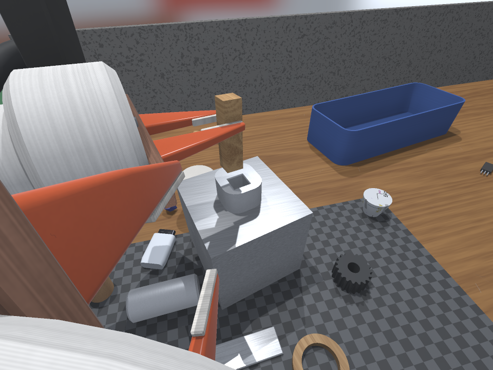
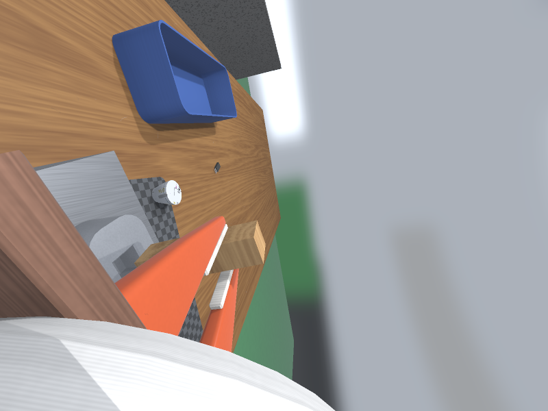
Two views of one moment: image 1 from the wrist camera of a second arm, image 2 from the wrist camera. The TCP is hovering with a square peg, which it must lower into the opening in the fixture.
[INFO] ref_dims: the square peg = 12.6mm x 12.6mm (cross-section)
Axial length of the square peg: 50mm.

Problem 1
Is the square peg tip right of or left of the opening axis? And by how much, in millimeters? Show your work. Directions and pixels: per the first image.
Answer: Tip at [231, 166], opening at [238, 181]
Gap along the axis ≈ 14.1 mm
Pushed straight in, it lands at [232, 181]
Its miss has a component of 5.9 px left
Scale that way ≈ 1.29 px/mm
Offset = 5.9 / 1.29 = 4.6 mm
So: 4.6 mm left

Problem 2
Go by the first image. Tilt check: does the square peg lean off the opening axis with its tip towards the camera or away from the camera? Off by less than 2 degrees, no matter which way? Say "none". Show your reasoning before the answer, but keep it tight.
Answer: Tip at [231, 166]
50 mm back along its center line: [228, 97]
If it were straight, that would be at [226, 100]
The difference has a component of 3.1 px away from the camera
At about 0.66 px/mm, that's 3.1 / 0.66 = 4.7 mm
Its back end leans asin(4.7 / 50) = 5° that way, so its tip points towards the camera
So: Towards
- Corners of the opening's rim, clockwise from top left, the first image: [227, 179], [242, 174], [249, 183], [234, 188]
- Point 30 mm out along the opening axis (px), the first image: [236, 148]
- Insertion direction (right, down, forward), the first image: [0.02, 0.74, 0.67]
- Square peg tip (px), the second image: [150, 264]
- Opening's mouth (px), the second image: [131, 264]
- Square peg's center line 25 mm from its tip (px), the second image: [202, 253]
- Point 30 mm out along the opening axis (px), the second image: [189, 258]
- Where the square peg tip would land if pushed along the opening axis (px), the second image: [122, 267]

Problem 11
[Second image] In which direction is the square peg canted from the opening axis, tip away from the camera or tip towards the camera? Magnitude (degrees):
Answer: 0 degrees

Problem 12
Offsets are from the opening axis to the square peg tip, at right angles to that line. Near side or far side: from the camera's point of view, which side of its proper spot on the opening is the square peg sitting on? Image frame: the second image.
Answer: Near side
